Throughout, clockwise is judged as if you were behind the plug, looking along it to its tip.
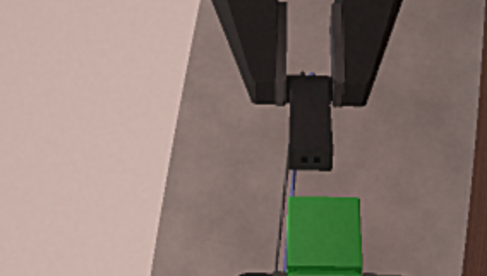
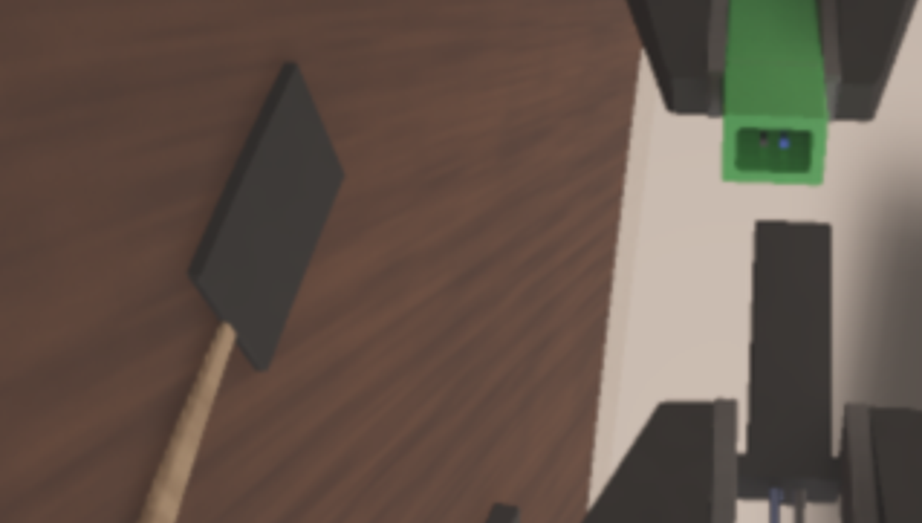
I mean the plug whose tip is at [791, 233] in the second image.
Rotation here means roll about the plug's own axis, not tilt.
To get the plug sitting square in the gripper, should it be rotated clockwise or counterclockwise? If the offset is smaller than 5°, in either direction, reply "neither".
neither
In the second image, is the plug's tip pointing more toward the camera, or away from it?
Away
